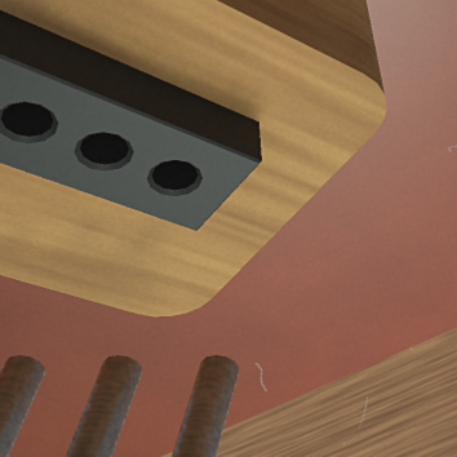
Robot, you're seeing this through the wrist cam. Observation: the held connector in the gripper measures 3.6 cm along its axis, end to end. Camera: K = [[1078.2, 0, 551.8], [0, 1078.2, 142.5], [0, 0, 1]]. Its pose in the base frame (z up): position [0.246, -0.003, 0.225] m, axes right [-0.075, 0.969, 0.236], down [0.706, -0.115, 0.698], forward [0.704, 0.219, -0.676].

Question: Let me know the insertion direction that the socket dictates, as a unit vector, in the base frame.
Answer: [0.00, 0.00, -1.00]

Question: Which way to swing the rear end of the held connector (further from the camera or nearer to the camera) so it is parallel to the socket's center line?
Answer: Further

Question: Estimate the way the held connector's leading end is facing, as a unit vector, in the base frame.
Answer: [0.09, 0.24, -0.97]

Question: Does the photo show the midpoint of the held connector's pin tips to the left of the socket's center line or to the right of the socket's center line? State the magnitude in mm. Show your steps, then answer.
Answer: Leading end at (122, 367), socket at (104, 151)
Gap along the axis ≈ 45.2 mm
Pushed straight in, it lands at (132, 117)
Its miss has a component of 26.6 px to the right
Scale that way ≈ 7.03 px/mm
Offset = 26.6 / 7.03 = 3.8 mm
Answer: Right, 3.8 mm

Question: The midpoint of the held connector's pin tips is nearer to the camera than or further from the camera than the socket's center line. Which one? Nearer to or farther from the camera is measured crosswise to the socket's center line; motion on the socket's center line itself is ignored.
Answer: Nearer

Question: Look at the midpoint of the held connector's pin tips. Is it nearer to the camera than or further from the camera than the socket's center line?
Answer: Nearer

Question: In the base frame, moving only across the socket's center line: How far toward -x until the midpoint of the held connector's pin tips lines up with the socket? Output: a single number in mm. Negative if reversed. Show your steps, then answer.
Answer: Move to the right ≈ -3.8 mm, along [0.23, 0.97, 0.00]
Move further from the camera ≈ 7.6 mm, along [0.97, -0.23, 0.00]
x: -3.8 × 0.23 + 7.6 × 0.97 = 6.5 mm
Answer: -6.5

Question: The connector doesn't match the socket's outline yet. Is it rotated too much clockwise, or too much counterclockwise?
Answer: It's rotated too much counterclockwise.

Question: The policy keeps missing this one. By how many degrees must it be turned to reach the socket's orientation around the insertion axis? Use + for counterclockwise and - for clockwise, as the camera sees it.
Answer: -43°

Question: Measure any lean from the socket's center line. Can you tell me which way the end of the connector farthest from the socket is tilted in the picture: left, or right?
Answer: Left
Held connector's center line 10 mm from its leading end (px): (96, 436)
